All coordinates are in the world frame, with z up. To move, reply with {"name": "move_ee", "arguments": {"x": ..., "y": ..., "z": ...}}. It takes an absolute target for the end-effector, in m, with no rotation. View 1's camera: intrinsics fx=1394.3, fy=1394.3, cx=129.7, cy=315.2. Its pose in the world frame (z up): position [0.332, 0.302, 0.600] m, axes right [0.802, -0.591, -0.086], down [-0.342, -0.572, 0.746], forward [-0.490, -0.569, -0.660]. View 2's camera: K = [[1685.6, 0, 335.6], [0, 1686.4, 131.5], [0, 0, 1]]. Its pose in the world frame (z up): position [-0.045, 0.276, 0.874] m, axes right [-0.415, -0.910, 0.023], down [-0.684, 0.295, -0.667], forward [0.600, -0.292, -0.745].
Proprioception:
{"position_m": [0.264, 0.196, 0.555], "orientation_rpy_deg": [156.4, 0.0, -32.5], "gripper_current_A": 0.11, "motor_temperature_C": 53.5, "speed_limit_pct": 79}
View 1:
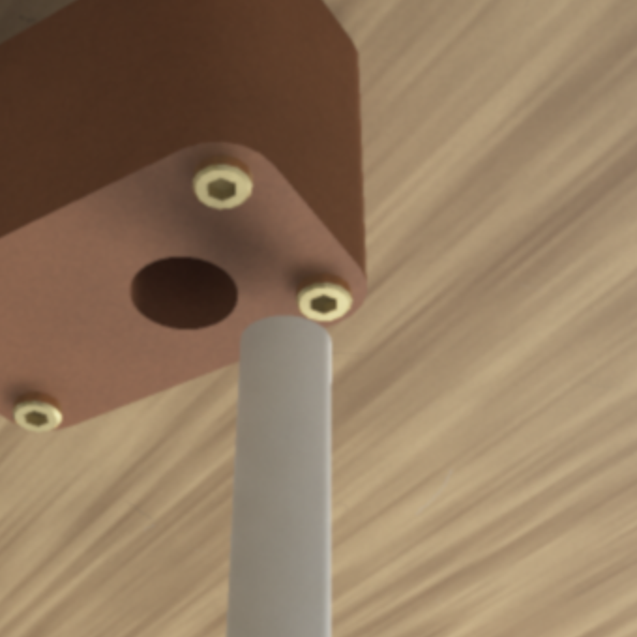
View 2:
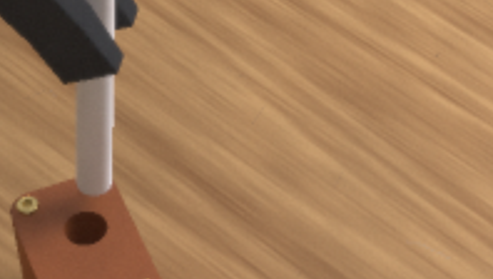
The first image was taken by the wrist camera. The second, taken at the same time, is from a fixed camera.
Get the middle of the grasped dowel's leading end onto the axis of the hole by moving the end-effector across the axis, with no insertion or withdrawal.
{"name": "move_ee", "arguments": {"x": 0.254, "y": 0.203, "z": 0.555}}

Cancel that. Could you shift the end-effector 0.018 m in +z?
{"name": "move_ee", "arguments": {"x": 0.264, "y": 0.196, "z": 0.573}}

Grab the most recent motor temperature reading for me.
53.5 C
